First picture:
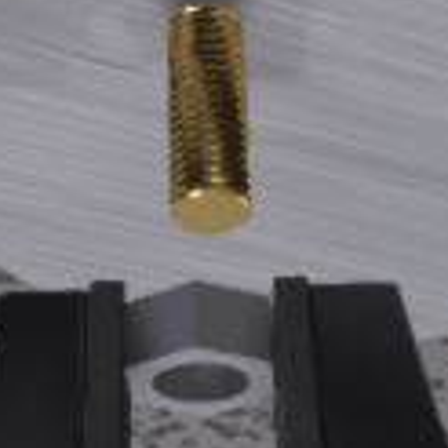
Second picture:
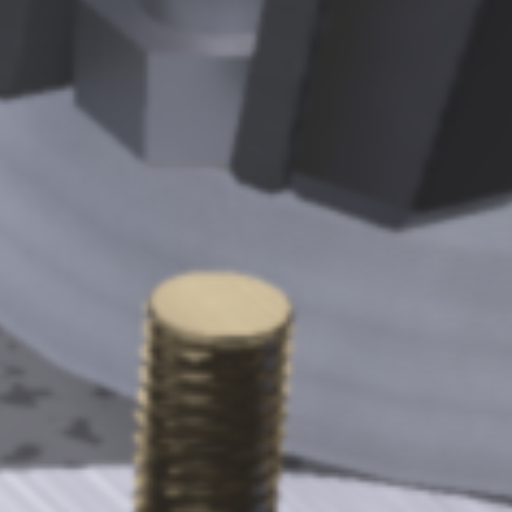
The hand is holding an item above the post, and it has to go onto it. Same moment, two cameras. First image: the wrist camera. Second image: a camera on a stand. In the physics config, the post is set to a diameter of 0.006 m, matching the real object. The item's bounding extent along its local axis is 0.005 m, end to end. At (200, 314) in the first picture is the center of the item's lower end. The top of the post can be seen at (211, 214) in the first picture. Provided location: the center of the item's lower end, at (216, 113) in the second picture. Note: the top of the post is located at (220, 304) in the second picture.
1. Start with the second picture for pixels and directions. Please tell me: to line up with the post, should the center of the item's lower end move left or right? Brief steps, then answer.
Leading end at (216, 113), post at (220, 304)
Gap along the axis ≈ 8.0 mm
Pushed straight on, it lands at (202, 296)
Its miss has a component of 19.0 px left
Scale that way ≈ 25.54 px/mm
Offset = 19.0 / 25.54 = 0.7 mm
So: right
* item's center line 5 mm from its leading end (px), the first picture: (200, 381)
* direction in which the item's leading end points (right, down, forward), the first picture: [-0.02, -0.86, 0.52]
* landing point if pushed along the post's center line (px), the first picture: (197, 213)
